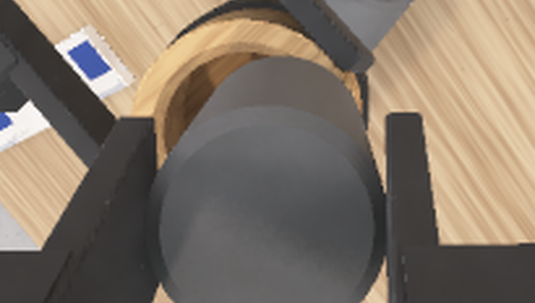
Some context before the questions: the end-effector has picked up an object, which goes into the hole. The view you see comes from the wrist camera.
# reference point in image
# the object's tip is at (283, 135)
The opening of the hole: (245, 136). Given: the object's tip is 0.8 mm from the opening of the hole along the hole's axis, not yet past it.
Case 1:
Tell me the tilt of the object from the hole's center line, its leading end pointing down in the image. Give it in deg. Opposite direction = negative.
1.7
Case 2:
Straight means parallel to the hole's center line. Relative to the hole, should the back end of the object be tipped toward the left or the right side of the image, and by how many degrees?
Toward the left side, 2.5 degrees
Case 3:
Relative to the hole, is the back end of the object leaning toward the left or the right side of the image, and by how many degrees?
Toward the right side, 2.5 degrees
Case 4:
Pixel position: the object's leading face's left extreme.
(212, 136)
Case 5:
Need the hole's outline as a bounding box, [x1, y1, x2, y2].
[162, 53, 327, 216]
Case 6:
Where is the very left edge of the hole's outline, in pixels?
(161, 136)
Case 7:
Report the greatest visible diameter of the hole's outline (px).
167
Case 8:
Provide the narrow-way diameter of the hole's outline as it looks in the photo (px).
162
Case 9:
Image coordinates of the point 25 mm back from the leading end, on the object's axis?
(279, 158)
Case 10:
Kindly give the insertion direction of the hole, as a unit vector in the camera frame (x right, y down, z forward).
[-0.02, -0.14, 0.99]
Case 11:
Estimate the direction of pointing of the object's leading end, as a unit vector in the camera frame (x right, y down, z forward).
[-0.06, -0.11, 0.99]
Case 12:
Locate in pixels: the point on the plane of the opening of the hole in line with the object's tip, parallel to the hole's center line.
(283, 134)
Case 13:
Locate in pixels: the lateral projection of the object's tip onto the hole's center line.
(244, 136)
